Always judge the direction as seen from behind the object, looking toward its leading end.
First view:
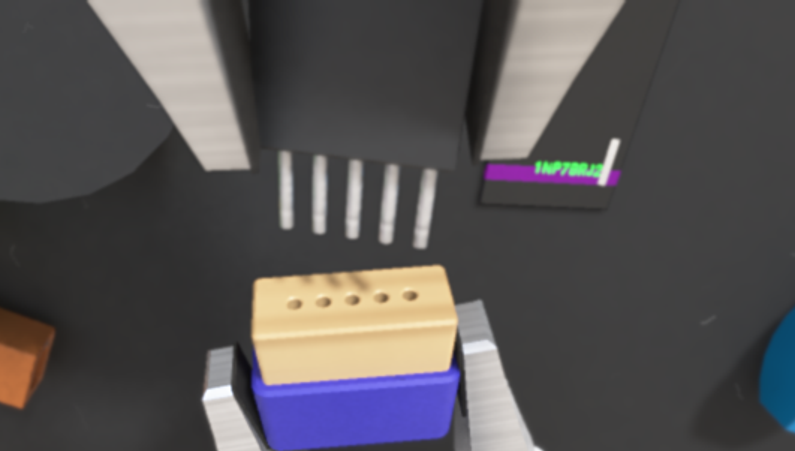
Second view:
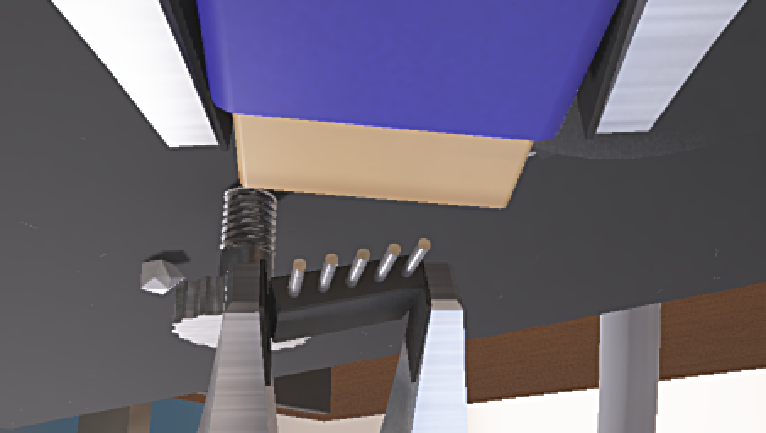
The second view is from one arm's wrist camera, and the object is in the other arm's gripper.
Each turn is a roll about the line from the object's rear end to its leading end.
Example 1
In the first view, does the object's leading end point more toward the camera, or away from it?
Away
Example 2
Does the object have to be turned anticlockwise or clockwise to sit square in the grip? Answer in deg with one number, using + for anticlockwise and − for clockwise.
12
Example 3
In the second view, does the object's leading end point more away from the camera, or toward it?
Toward
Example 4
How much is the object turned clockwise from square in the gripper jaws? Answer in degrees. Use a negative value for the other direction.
12
